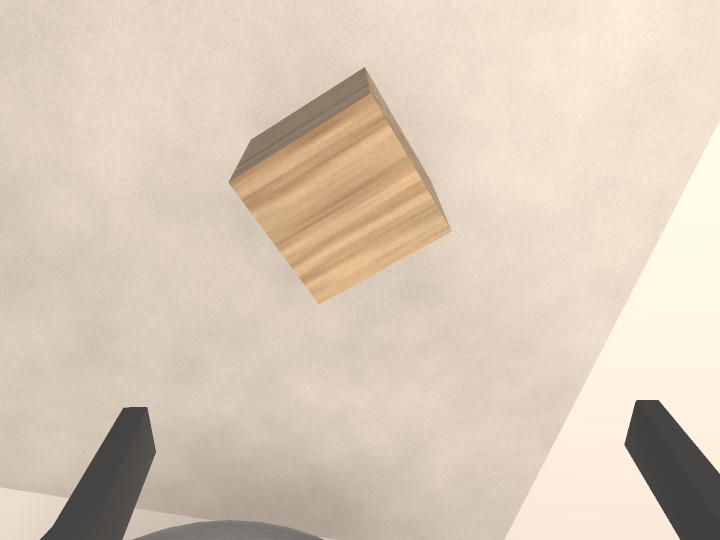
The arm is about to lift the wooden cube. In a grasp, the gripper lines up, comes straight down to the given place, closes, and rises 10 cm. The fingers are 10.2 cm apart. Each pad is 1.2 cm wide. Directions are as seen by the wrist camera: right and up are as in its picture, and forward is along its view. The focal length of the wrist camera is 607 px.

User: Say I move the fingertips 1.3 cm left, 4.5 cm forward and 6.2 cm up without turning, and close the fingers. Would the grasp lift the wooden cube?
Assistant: Yes.

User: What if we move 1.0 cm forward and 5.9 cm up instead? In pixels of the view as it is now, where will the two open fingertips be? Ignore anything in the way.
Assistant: (166, 158) and (610, 156)

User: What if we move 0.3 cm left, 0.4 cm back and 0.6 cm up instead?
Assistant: (129, 405) and (622, 398)

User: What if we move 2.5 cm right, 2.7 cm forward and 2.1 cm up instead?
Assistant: (284, 318) and (678, 314)

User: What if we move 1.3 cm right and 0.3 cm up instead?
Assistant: (211, 414) and (688, 407)

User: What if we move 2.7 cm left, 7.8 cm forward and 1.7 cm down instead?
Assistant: (151, 419) and (450, 415)

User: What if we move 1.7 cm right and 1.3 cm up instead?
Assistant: (234, 369) and (710, 364)

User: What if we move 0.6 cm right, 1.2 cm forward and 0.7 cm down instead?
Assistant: (196, 446) and (632, 439)
